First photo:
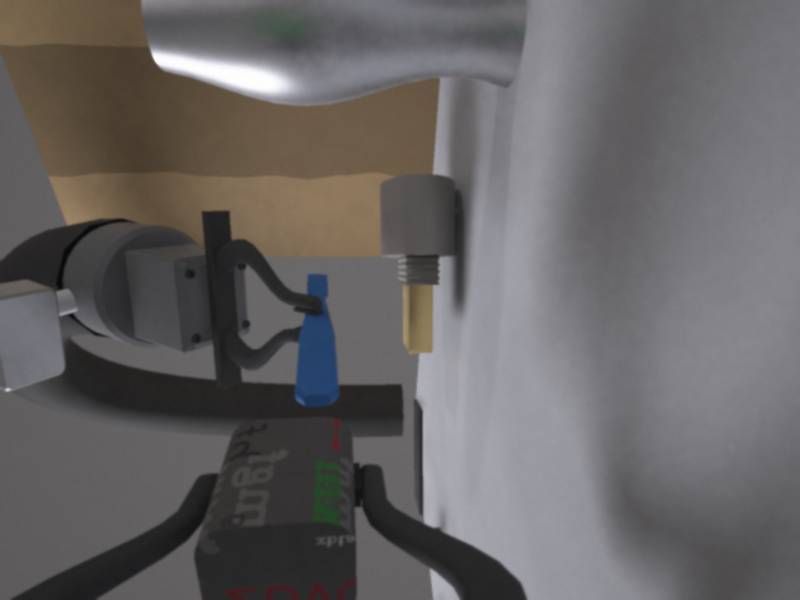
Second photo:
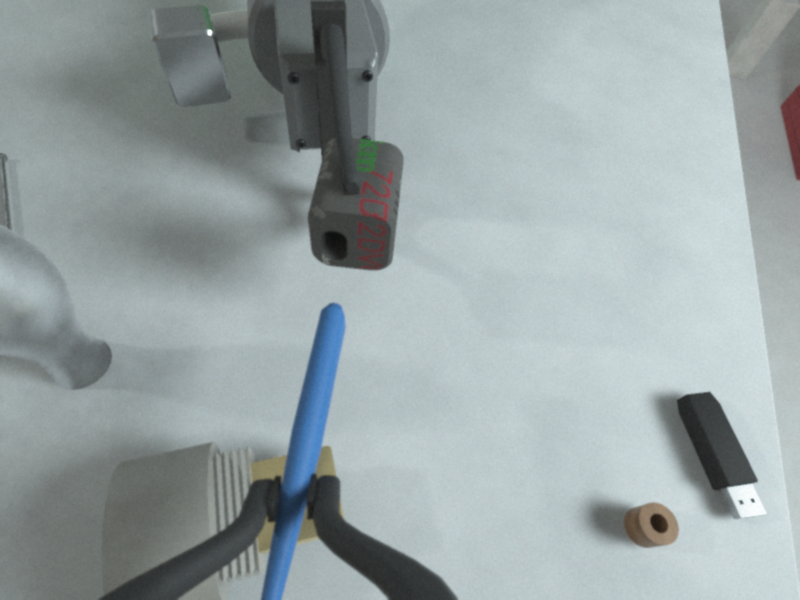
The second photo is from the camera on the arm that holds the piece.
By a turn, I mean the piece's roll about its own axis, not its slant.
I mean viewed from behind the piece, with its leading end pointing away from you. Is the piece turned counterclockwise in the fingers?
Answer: yes

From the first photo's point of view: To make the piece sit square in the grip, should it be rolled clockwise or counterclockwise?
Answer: counterclockwise

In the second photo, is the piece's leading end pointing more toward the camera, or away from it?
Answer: away

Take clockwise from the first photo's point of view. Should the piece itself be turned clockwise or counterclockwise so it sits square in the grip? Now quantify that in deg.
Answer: counterclockwise, 2°

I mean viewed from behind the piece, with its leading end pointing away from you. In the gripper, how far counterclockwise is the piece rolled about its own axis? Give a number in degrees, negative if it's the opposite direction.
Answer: 2
